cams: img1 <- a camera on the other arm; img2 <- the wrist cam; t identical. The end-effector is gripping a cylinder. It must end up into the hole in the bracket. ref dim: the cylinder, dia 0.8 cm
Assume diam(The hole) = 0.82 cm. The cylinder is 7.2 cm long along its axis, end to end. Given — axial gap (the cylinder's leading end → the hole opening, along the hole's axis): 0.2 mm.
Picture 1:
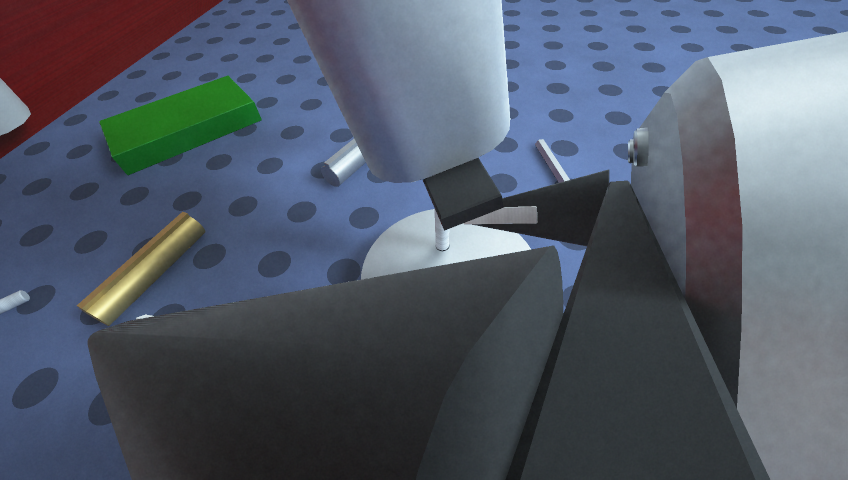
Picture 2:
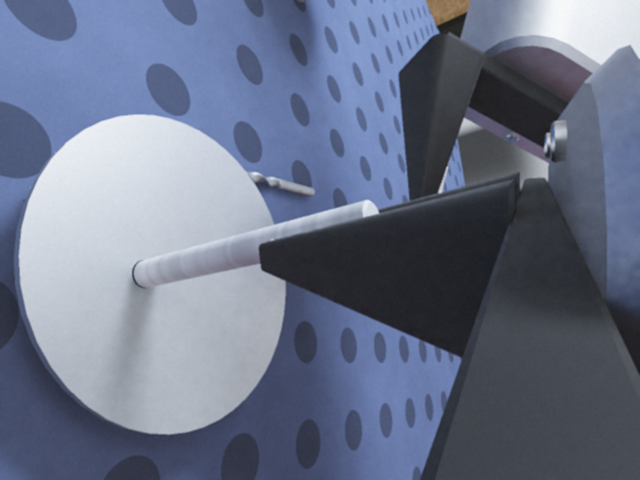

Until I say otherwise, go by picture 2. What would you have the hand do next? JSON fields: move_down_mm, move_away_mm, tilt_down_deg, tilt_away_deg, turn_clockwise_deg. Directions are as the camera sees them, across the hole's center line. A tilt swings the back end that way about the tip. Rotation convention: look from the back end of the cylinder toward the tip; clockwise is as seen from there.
{"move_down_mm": -0.1, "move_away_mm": 0.0, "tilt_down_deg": 0, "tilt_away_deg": 0, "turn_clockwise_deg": 0}

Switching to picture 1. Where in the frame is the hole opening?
(442, 245)

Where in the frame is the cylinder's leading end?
(442, 245)

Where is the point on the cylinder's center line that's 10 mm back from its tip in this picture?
(442, 234)

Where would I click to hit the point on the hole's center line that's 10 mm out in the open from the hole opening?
(442, 235)

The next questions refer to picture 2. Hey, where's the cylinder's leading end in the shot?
(145, 274)

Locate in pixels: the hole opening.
(144, 274)

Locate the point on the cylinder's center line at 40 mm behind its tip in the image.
(251, 248)

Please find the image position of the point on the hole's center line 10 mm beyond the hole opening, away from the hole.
(167, 268)

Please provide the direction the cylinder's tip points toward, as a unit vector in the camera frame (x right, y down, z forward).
[-0.85, 0.20, 0.49]

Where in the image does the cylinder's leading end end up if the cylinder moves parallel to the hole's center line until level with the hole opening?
(144, 274)

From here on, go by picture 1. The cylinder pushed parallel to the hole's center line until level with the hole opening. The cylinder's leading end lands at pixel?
(442, 245)
